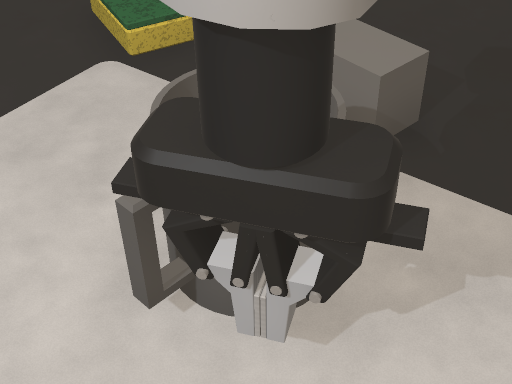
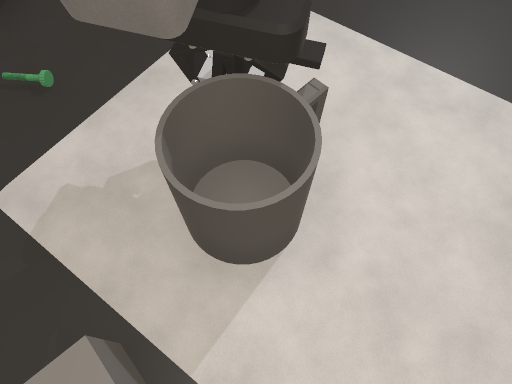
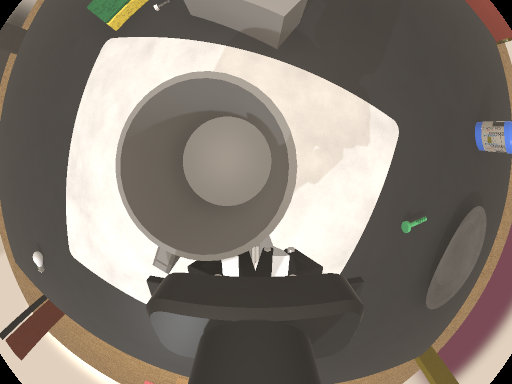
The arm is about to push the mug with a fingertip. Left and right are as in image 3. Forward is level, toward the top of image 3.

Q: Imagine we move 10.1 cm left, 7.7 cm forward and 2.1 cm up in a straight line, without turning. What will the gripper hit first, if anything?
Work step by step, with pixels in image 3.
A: Path of the gripper's tip: (255, 243) to (120, 152)
Height above the table: 2.9 cm to 5.1 cm
After 1.3 cm, a finger hits the mug at (178, 248).
Answer: The mug
